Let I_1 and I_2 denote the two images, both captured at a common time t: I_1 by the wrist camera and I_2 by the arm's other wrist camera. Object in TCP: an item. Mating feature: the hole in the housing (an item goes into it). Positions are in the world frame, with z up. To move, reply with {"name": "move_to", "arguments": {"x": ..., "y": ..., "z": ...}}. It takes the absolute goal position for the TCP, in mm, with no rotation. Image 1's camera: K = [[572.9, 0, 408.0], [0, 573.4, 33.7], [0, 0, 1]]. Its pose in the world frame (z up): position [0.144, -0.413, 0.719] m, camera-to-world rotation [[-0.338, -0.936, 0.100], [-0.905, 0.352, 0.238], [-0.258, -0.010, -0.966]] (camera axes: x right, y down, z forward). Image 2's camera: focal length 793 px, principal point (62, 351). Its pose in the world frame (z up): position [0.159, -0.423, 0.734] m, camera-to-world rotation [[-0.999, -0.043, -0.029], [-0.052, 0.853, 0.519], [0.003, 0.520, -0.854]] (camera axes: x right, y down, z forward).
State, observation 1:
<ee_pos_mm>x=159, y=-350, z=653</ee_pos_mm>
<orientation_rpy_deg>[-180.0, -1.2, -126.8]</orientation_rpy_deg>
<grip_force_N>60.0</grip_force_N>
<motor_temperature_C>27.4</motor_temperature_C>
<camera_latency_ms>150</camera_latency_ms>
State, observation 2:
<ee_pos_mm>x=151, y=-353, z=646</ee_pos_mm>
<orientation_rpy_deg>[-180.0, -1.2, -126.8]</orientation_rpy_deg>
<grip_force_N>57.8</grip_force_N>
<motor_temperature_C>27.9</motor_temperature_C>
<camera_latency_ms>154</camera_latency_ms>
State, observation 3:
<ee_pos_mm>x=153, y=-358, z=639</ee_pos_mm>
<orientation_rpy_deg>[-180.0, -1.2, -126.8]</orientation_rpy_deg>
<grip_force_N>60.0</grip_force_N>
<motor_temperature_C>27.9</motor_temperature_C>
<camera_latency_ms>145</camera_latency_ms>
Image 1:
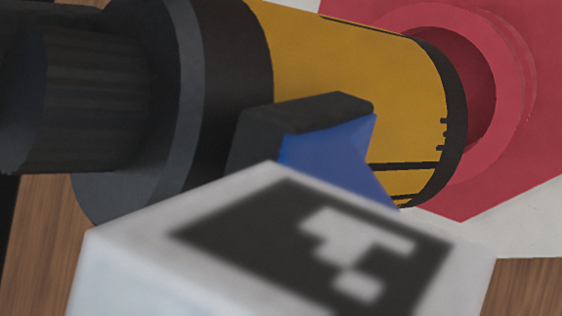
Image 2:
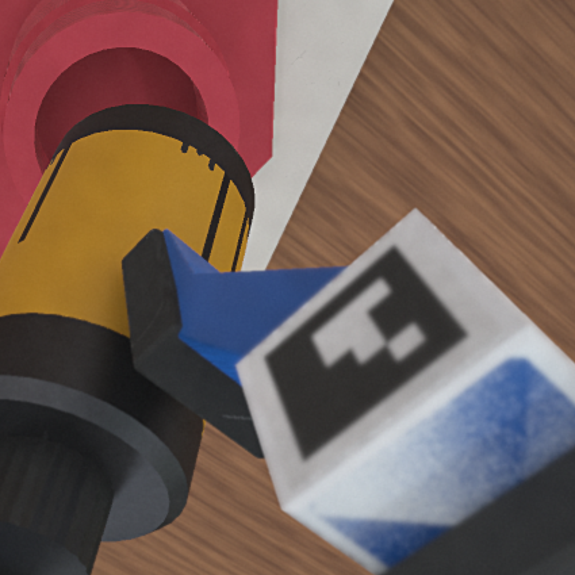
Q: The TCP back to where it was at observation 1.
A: {"name": "move_to", "arguments": {"x": 159, "y": -350, "z": 653}}

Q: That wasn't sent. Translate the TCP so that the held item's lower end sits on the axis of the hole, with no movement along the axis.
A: {"name": "move_to", "arguments": {"x": 156, "y": -357, "z": 639}}
